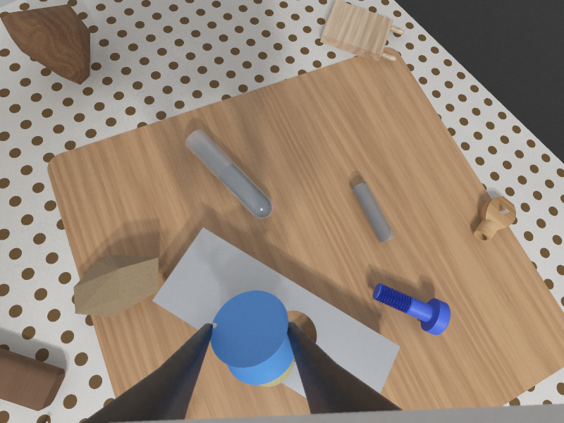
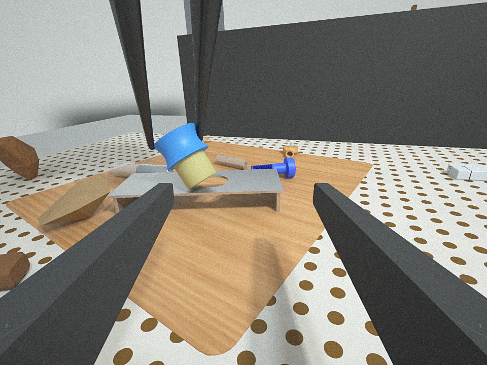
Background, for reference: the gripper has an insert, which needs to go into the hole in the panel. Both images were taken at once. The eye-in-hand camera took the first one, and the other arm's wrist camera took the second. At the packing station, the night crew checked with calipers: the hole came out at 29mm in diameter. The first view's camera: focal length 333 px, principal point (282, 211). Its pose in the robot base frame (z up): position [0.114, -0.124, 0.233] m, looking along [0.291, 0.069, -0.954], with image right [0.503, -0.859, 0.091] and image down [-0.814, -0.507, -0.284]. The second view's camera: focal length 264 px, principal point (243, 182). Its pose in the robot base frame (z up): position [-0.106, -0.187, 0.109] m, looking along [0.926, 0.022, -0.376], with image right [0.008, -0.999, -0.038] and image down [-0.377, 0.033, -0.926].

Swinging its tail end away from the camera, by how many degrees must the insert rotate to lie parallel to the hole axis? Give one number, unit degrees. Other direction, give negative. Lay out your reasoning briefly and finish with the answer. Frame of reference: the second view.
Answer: If it were straight, the insert would be seen about 69° from end-on
It's seen about 92° from end-on
Its tail end leans 92 - 69 = 23° farther from the camera, so its tip points closer to the camera
Final answer: -23
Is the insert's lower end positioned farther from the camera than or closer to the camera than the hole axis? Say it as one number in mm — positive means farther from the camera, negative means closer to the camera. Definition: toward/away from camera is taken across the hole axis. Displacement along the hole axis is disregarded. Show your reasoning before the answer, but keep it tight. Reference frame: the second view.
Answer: Tip at (202, 180), hole at (212, 180)
Gap along the axis ≈ 7.5 mm
Pushed straight in, it lands at (203, 189)
Its miss has a component of 7.5 px closer to the camera
Scale that way ≈ 0.43 px/mm
Offset = 7.5 / 0.43 = 17.4 mm
Final answer: -17.4
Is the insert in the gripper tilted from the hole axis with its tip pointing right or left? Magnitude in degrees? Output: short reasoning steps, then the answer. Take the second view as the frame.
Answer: Tip at (202, 180)
30 mm back along its center line: (182, 149)
If it were straight, that would be at (198, 145)
The difference has a component of 17.0 px left
At about 1.27 px/mm, that's 17.0 / 1.27 = 13.4 mm
Its tail end leans asin(13.4 / 30) = 27° that way, so its tip points right
Final answer: Right, 27°
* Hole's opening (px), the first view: (293, 335)
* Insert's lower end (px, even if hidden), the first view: (270, 361)
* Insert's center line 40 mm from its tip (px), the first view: (250, 328)
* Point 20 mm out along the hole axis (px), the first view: (297, 338)
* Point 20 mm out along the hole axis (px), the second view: (210, 159)
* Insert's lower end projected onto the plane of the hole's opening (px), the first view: (269, 359)
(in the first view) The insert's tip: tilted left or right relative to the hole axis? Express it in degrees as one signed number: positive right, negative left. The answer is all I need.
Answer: 17
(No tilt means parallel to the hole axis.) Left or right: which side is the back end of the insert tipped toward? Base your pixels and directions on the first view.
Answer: Left
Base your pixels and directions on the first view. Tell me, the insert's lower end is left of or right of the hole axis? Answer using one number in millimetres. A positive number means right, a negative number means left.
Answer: -13.9
